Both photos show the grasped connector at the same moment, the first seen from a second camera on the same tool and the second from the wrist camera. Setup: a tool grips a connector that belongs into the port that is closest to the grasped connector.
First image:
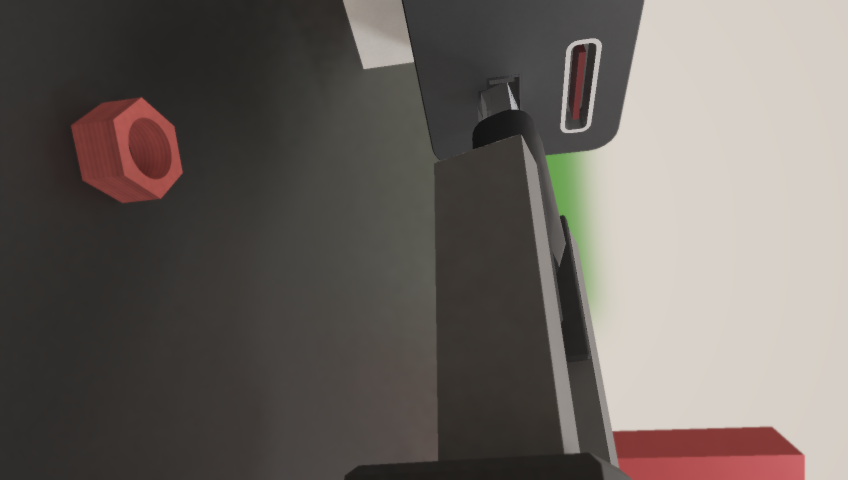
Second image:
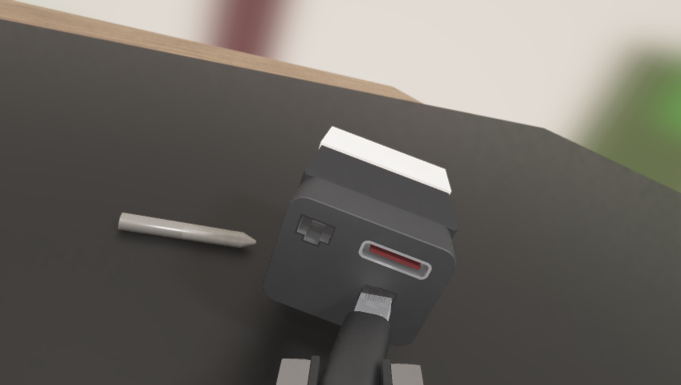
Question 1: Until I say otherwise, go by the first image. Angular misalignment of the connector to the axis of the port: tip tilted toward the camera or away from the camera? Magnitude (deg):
7 deg away
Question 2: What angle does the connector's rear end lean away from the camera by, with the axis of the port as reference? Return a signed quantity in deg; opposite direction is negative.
-7
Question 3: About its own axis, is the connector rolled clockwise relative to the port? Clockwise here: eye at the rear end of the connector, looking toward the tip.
no
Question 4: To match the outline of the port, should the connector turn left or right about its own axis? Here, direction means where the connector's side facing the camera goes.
right
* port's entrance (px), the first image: (505, 99)
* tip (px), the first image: (502, 106)
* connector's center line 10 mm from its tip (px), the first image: (505, 129)
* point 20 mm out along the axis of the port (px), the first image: (512, 156)
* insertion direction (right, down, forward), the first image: [0.02, -0.80, 0.59]
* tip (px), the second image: (375, 302)
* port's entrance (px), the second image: (377, 296)
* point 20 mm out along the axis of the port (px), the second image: (373, 334)
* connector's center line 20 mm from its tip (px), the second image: (364, 338)
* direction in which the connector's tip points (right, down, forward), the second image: [0.27, -0.34, 0.90]
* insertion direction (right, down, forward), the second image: [0.15, -0.39, 0.91]
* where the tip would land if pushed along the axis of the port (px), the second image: (376, 298)
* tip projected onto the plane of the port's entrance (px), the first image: (501, 99)
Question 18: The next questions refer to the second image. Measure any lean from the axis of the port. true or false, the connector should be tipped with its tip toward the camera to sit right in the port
true
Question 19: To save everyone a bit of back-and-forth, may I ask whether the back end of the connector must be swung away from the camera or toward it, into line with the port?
Away
